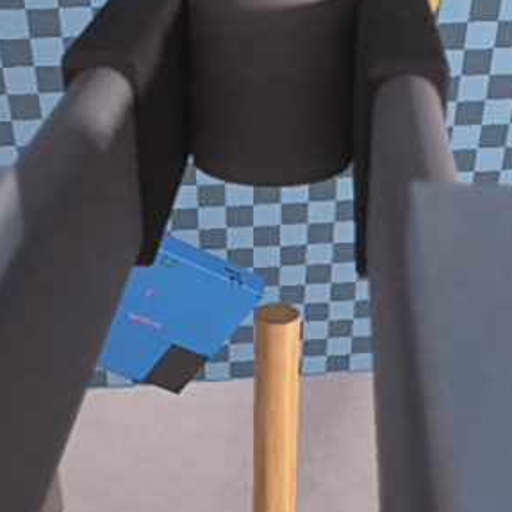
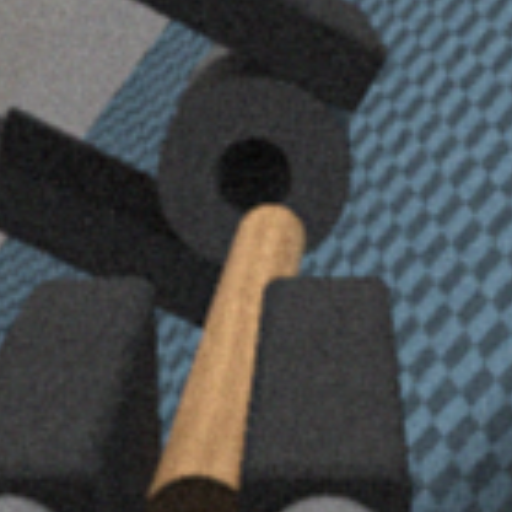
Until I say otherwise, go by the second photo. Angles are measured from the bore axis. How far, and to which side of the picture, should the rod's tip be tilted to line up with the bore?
2° to the left
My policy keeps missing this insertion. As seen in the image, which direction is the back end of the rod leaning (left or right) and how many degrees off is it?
Left, 2 degrees
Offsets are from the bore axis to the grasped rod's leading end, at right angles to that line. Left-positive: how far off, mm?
-3 mm
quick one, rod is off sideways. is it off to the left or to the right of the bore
to the right
